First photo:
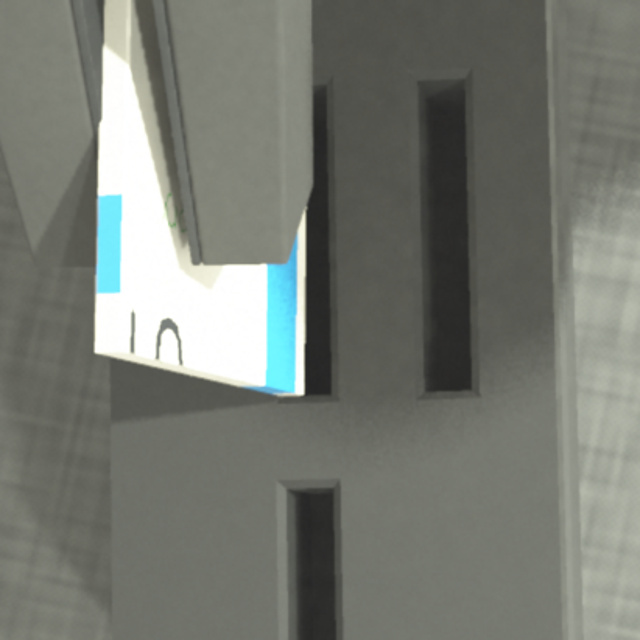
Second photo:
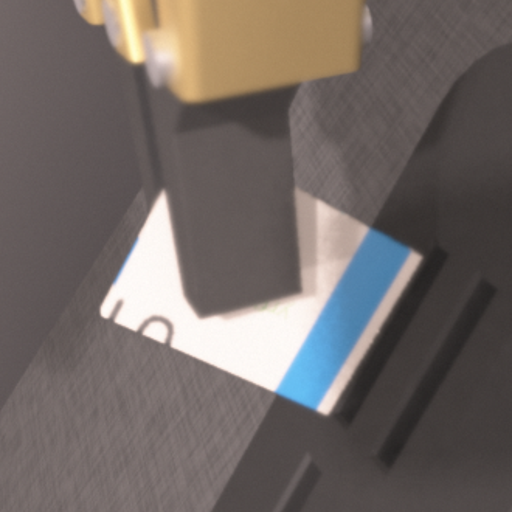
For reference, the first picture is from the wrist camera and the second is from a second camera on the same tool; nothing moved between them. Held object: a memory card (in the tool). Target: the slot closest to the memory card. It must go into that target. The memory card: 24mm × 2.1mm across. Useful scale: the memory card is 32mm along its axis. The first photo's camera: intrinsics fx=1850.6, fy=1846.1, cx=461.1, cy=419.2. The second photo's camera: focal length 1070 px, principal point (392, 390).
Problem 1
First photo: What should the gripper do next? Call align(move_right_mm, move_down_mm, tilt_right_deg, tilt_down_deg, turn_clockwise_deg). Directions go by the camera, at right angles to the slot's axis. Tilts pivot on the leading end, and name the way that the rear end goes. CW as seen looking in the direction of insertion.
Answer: align(0.5, -1.1, 11, 0, -2)
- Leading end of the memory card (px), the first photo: (293, 247)
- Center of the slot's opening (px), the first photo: (304, 238)
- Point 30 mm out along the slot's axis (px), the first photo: (227, 159)
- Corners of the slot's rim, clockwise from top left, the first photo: (278, 84), (325, 82), (330, 394), (283, 395)
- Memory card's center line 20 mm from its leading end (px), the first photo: (190, 201)
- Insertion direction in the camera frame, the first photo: [0.08, 0.07, 0.99]
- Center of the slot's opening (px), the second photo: (389, 334)
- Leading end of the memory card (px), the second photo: (372, 335)
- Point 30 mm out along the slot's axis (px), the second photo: (191, 249)
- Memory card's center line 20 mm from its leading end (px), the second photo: (237, 268)
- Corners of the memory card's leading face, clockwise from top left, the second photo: (418, 252), (423, 257), (328, 415), (324, 408)
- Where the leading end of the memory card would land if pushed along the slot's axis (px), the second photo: (383, 339)
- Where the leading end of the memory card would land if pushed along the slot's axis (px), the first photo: (297, 251)
